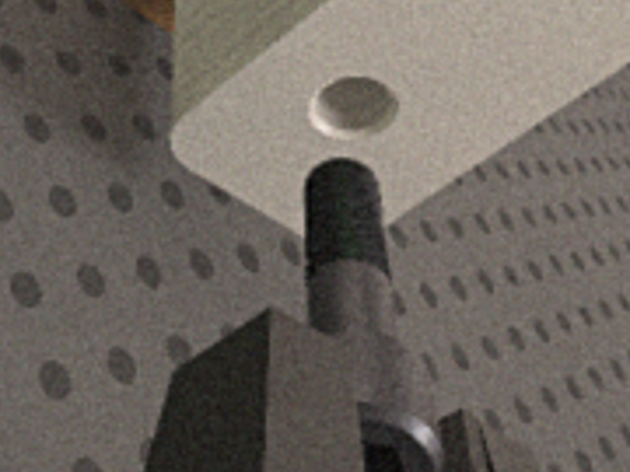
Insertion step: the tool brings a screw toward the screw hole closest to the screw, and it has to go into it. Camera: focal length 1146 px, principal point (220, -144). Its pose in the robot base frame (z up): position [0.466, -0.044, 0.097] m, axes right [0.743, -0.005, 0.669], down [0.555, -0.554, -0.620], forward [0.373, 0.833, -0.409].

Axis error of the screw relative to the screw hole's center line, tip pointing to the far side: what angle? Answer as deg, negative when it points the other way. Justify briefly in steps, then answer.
If it were straight, the screw would be seen about 50° from end-on
It's seen about 38° from end-on
Its rear end leans 50 - 38 = 12° to the near side, so its tip points to the far side
Answer: 12

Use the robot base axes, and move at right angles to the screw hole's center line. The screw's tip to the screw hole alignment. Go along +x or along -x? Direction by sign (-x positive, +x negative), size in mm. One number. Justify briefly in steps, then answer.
Move right ≈ 2.4 mm, along [0.63, 0.00, 0.77]
Move to the far side ≈ 2.7 mm, along [0.77, 0.01, -0.63]
x: 2.4 × 0.63 + 2.7 × 0.77 = 3.6 mm
Answer: -3.6

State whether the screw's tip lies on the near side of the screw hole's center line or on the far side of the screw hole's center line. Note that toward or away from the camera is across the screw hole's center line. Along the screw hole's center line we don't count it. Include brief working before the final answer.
Tip at (341, 186), screw hole at (353, 108)
Gap along the axis ≈ 13.0 mm
Pushed straight in, it lands at (330, 94)
Its miss has a component of 17.1 px to the near side
Scale that way ≈ 6.28 px/mm
Offset = 17.1 / 6.28 = 2.7 mm
Answer: Near side

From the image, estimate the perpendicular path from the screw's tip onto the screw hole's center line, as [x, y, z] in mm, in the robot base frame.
[3.6, 0.0, 0.2]

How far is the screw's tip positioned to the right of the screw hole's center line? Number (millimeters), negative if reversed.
-2.4

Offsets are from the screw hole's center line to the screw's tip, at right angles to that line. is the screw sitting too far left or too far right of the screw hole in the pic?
too far left

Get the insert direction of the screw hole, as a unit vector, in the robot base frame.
[-0.01, 1.00, 0.00]
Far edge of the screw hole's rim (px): (357, 135)
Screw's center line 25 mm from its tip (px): (355, 382)
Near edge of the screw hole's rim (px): (350, 81)
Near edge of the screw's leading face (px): (337, 155)
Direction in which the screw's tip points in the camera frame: [0.05, -0.38, 0.92]
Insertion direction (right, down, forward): [-0.01, -0.56, 0.83]
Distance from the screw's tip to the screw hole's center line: 3.6 mm
